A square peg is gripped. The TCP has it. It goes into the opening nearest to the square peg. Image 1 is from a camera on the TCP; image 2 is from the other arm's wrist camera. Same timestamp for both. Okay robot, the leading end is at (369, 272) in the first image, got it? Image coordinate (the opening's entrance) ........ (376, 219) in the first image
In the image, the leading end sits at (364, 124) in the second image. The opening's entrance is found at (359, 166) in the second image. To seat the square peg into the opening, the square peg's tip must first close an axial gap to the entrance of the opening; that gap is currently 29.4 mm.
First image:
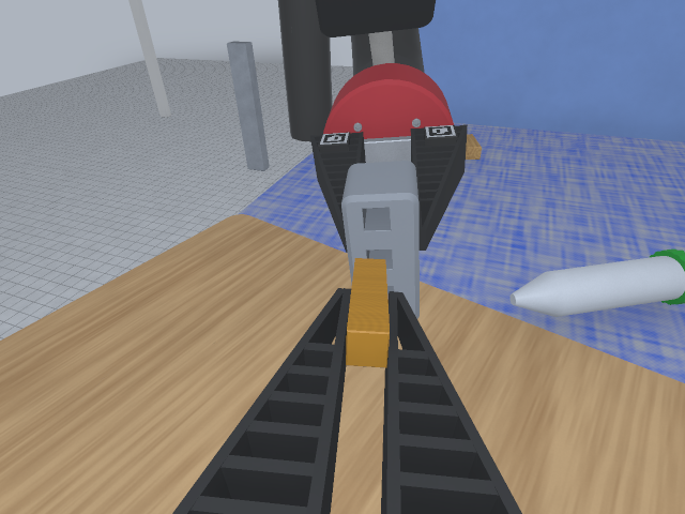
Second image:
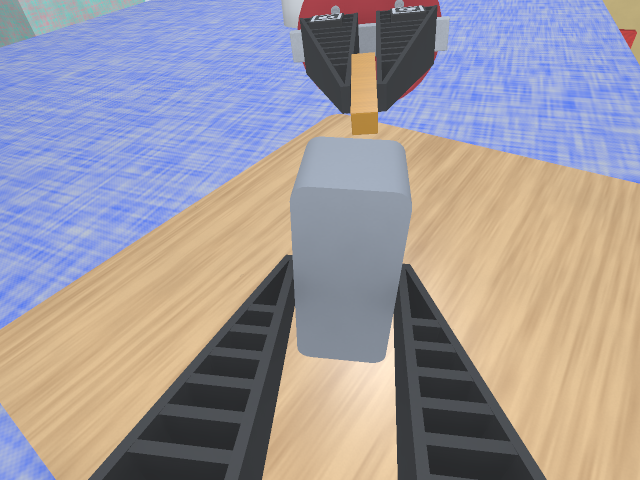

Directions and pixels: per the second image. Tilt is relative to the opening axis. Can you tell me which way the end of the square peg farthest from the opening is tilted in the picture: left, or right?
Left
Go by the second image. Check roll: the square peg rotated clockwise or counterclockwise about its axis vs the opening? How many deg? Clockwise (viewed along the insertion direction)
Clockwise, 6 deg
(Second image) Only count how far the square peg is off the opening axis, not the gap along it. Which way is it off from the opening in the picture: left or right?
Right
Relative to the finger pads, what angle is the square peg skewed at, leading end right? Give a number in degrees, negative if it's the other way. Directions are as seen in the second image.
1
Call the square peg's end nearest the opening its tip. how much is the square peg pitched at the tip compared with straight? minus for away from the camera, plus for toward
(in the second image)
-14°
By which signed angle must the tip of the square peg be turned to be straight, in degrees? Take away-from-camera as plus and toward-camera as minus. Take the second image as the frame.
-14°
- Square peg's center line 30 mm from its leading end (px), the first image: (367, 327)
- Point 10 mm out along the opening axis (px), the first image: (375, 235)
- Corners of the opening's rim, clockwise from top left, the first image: (362, 209), (389, 207), (390, 230), (364, 231)
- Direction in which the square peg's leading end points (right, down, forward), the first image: [0.07, -0.37, 0.93]
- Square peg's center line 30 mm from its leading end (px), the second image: (363, 76)
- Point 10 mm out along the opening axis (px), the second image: (360, 150)
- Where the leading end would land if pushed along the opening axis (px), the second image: (362, 166)
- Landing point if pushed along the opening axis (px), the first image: (373, 219)
